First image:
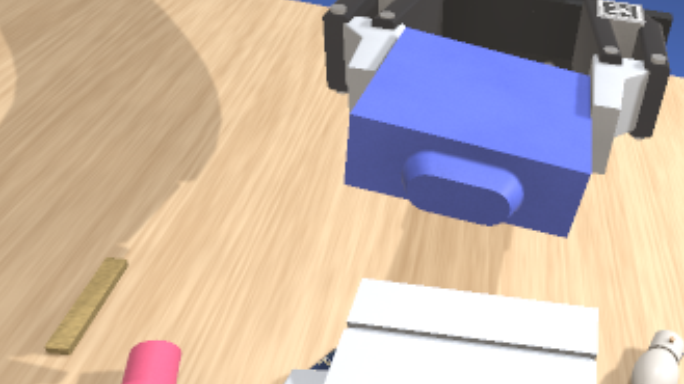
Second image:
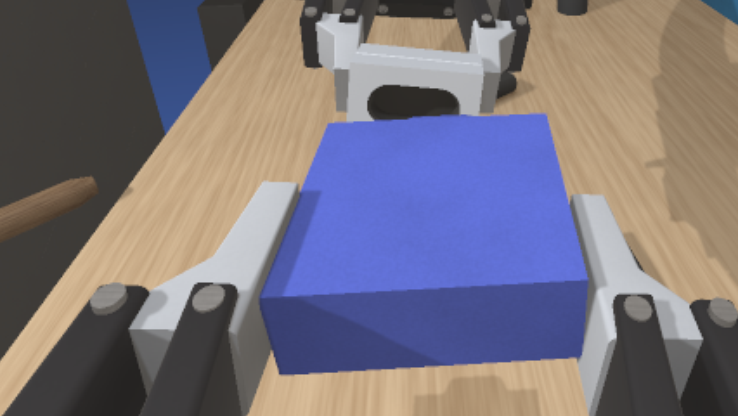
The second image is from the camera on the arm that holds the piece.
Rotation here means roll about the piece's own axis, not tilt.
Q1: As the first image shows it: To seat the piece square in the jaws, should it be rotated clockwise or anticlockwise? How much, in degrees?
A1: Anticlockwise, 6.6 degrees
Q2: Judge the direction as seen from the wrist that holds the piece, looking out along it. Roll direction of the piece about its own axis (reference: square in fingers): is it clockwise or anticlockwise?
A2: Anticlockwise
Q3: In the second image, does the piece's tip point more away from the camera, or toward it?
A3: Away
